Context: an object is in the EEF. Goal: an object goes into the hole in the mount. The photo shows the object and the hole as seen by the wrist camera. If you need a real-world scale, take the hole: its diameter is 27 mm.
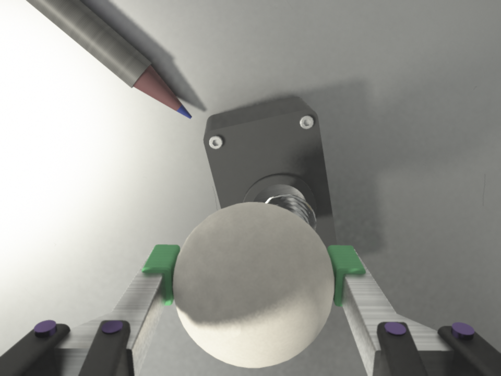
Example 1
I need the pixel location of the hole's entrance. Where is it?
(279, 210)
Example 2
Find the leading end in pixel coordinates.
(288, 220)
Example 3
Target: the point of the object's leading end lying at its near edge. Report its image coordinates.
(282, 195)
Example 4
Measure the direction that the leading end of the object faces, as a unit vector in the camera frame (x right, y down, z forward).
[0.27, -0.26, 0.92]
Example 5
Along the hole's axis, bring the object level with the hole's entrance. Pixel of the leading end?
(283, 205)
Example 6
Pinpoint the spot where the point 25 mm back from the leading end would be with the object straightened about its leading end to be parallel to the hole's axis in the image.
(297, 249)
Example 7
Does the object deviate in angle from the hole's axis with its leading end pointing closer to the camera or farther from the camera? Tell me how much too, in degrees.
11° farther
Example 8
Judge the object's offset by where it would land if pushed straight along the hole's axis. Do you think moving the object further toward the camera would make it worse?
Yes
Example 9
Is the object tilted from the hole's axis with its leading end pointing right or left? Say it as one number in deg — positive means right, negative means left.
17
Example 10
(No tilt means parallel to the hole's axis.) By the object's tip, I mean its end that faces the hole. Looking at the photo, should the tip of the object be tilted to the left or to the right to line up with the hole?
To the left.
